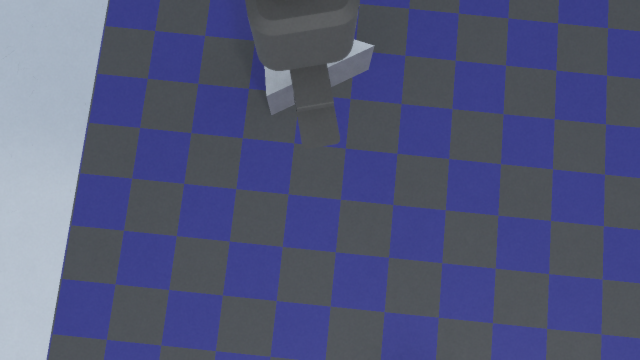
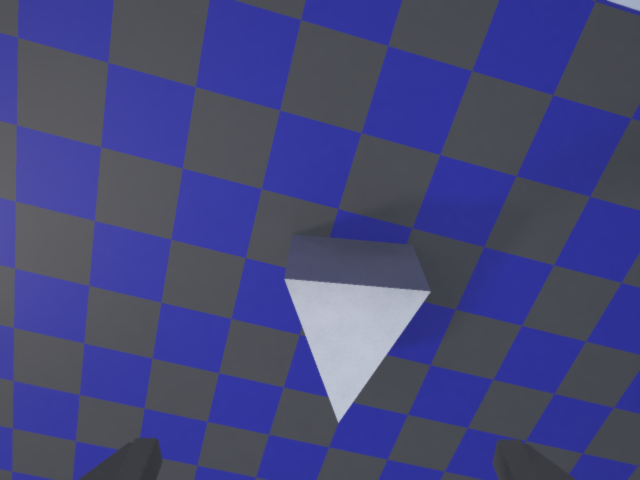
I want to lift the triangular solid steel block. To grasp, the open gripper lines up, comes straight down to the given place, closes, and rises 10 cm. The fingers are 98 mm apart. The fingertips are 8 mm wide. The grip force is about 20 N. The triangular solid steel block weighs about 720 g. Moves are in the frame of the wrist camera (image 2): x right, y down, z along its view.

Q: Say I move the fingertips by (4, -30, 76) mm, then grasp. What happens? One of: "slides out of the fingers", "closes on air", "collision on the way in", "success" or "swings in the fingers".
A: success

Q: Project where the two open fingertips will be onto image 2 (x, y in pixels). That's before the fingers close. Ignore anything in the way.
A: (226, 309) and (442, 309)

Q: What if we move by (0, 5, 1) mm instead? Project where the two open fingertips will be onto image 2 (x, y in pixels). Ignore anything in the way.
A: (162, 465) and (492, 466)

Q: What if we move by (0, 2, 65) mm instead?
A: (210, 387) and (439, 388)

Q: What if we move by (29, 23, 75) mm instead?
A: (281, 428) and (499, 429)

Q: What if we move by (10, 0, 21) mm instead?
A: (210, 423) and (500, 423)
